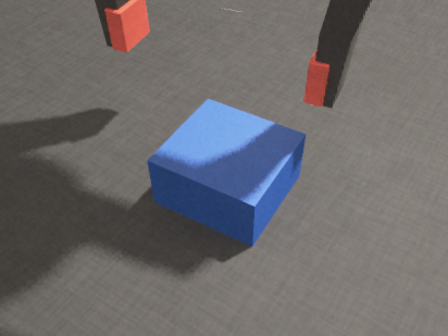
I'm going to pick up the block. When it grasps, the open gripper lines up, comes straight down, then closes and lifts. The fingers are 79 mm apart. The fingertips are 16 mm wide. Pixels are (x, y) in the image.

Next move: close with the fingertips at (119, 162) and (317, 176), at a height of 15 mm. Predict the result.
It's held firmly, and lifts cleanly.
